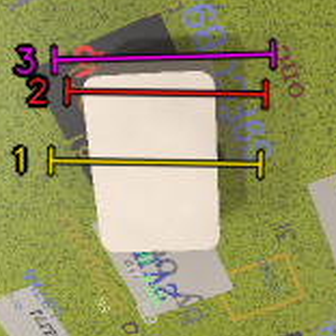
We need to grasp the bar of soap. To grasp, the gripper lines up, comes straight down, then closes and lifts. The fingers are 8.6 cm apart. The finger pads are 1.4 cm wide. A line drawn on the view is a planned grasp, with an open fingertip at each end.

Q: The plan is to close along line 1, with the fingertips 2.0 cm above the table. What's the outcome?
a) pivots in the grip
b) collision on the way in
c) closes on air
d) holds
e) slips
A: d
